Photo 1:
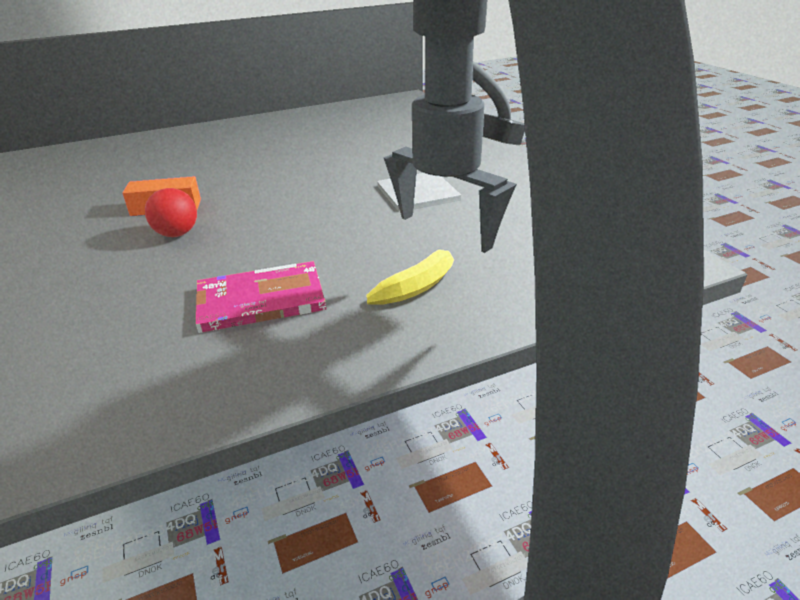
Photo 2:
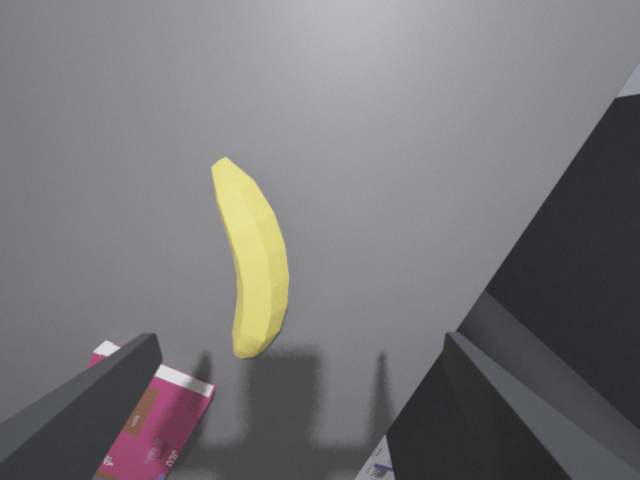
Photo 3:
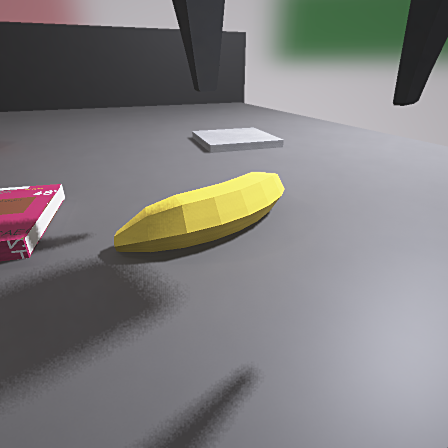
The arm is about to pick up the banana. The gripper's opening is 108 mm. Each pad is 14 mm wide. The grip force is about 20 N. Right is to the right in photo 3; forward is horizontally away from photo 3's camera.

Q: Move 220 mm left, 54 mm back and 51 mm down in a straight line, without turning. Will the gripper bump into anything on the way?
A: No
